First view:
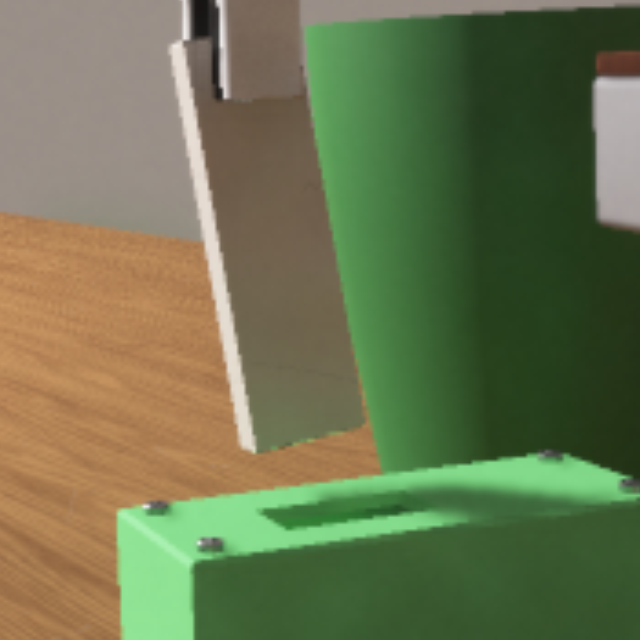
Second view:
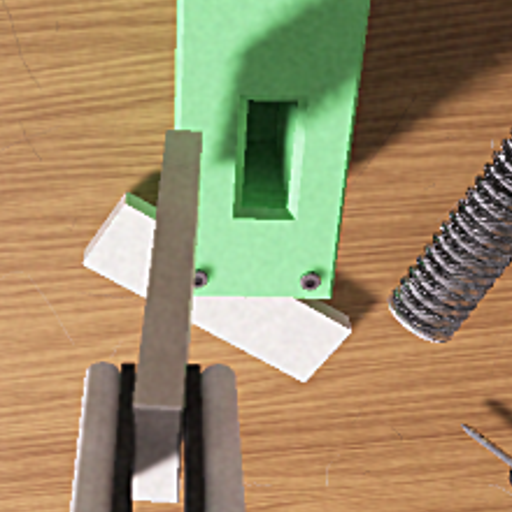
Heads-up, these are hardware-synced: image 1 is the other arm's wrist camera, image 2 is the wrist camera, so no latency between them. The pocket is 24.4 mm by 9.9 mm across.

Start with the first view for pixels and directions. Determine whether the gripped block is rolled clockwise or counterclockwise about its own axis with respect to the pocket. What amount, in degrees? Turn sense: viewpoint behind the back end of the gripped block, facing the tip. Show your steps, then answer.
Across its tip, its midline runs from (248, 451) to (357, 424)
Matched to the pocket, that would run from (248, 451) to (357, 424)
So it's rolled about 0°
So: 0 degrees
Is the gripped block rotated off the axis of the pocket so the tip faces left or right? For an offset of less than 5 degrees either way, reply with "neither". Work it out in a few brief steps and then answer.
Tip at (304, 437)
50 mm back along its center line: (254, 160)
If it were straight, that would be at (291, 156)
The difference has a component of 37.6 px left
At about 5.7 px/mm, that's 37.6 / 5.7 = 6.6 mm
Its back end leans asin(6.6 / 50) = 8° that way, so its tip points right
So: Right
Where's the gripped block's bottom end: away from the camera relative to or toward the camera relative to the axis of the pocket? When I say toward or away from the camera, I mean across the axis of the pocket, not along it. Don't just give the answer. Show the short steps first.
The first view: tip at (304, 437), pocket at (347, 509)
The second view: tip at (183, 175), pocket at (269, 160)
Let g be the gap along the axis, d the offset away from the first view's camera, and s the offset to the right in the first view
s ≈ -6.9 mm
In the first view it looks 12.5 mm out along the axis: 0.97 g + 0.26 d = 12.5
In the second view it looks -17.1 mm across the axis (right is positive): -0.8 d + 0.6 s = -17.1
Solving: g = 8.5 mm, d = 16.2 mm
So: Away
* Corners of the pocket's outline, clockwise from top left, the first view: (268, 511), (398, 494), (427, 507), (293, 526)
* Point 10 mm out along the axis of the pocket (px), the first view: (345, 450)
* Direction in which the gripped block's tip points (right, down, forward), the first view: [0.18, 0.98, 0.02]
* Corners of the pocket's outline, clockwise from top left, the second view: (248, 103), (298, 104), (288, 212), (241, 211)
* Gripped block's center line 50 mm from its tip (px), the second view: (166, 350)
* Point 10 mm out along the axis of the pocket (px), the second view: (272, 183)
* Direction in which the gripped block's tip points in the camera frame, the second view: [0.06, -0.67, 0.74]
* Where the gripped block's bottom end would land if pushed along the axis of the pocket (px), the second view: (183, 155)
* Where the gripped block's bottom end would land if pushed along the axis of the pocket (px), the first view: (306, 486)
